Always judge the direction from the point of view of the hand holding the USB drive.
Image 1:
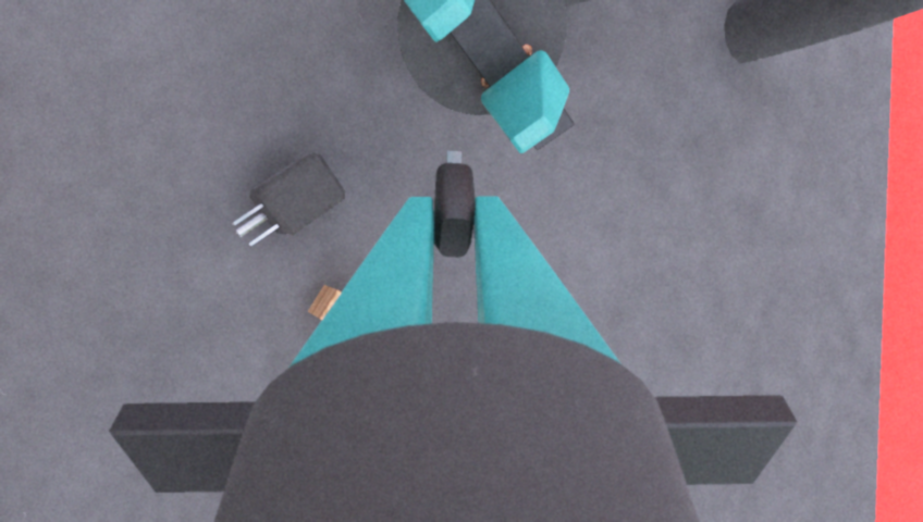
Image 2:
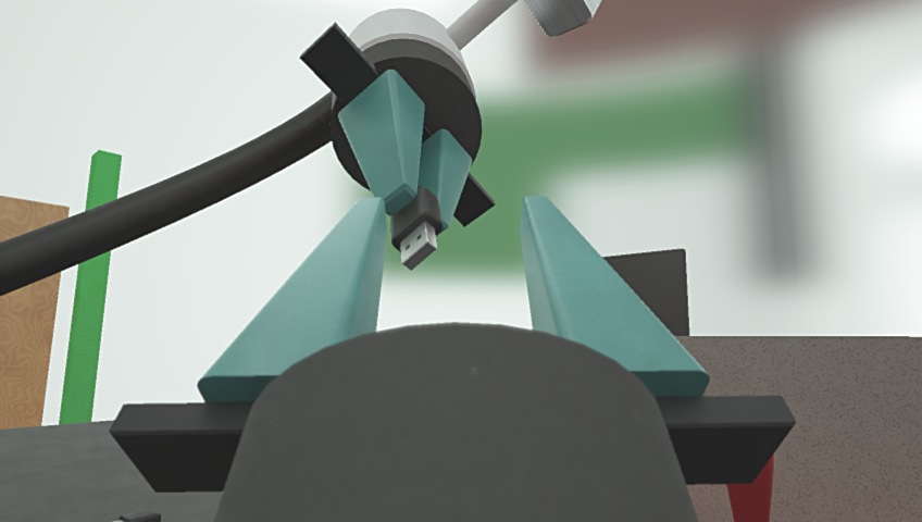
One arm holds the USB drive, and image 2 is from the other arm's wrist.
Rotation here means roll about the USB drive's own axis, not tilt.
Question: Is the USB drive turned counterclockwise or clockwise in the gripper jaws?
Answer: clockwise
